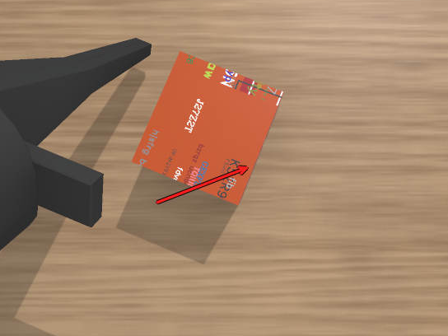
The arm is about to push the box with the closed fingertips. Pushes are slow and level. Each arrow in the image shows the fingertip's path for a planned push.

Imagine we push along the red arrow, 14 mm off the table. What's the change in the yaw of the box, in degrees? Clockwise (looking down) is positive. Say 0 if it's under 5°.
-30
